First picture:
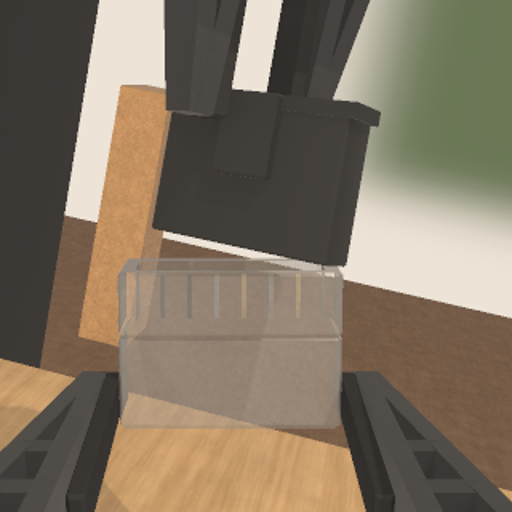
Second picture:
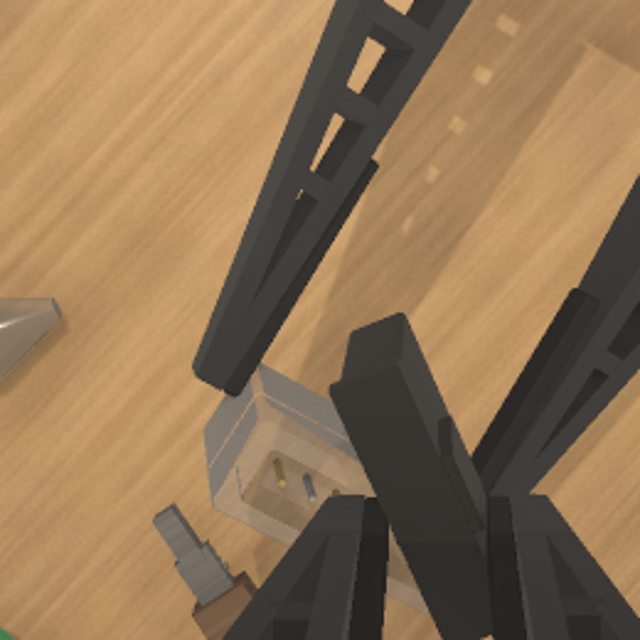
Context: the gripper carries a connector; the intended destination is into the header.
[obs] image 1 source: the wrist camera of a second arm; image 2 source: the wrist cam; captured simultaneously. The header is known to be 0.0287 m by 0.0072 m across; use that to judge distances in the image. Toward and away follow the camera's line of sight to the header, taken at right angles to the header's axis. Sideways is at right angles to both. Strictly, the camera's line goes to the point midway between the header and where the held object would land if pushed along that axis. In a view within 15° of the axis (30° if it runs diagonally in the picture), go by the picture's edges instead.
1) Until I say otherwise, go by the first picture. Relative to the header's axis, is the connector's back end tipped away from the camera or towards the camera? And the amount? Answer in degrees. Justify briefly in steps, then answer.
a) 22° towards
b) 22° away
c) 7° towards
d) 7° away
If it were straight, the connector would be seen about 80° from end-on
It's seen about 87° from end-on
Its back end leans 87 - 80 = 7° away from the camera, so its leading end points towards the camera
=> d
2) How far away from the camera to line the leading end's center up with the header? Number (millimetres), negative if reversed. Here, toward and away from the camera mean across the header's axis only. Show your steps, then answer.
The first picture: leading end at (244, 246), header at (230, 265)
The second picture: leading end at (425, 432), header at (359, 527)
Let g be the gap along the axis, d the offset away from the first picture's camera, and s the offset to the right in the first picture
s ≈ 2.0 mm
In the first picture it looks 2.5 mm out along the axis: 0.98 g + 0.2 d = 2.5
In the second picture it looks 10.4 mm across the axis (right is positive): -0.78 d - 0.63 s = 10.4
Solving: g = 5.6 mm, d = -14.9 mm
=> +14.9
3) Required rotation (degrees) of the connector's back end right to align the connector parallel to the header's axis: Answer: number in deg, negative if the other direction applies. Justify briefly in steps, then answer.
Leading end at (244, 246)
20 mm back along its center line: (269, 102)
If it were straight, that would be at (244, 99)
The difference has a component of 25.4 px right
At about 7.4 px/mm, that's 25.4 / 7.4 = 3.4 mm
Its back end leans asin(3.4 / 20) = 10° that way, so its leading end points left
=> -10
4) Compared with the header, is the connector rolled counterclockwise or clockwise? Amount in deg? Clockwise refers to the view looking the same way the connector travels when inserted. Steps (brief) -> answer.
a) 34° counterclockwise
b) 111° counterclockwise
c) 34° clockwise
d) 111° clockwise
Across its leading end, its midline runs from (163, 229) to (336, 266)
Matched to the header, that would run from (142, 229) to (346, 264)
So it's rolled about 34° clockwise
=> c
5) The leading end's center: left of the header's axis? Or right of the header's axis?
right
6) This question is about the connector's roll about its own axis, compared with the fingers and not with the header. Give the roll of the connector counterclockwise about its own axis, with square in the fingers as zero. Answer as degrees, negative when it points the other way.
+23
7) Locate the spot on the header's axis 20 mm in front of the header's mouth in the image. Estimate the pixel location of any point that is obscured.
(230, 136)
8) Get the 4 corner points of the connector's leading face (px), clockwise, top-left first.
(149, 228), (177, 230), (347, 267), (324, 266)
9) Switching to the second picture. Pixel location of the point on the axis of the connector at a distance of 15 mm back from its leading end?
(424, 487)
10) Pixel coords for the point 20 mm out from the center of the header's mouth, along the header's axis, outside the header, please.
(389, 612)
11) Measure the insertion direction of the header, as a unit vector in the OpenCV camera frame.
[-0.24, -0.22, 0.95]
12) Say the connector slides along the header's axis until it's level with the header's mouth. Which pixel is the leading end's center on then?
(415, 414)
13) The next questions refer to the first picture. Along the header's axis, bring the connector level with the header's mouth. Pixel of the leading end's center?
(244, 287)
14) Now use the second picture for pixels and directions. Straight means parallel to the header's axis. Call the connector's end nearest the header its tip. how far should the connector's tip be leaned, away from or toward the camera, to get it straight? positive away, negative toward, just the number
-4°
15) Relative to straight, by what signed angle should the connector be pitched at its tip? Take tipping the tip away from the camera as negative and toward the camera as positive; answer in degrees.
+4°
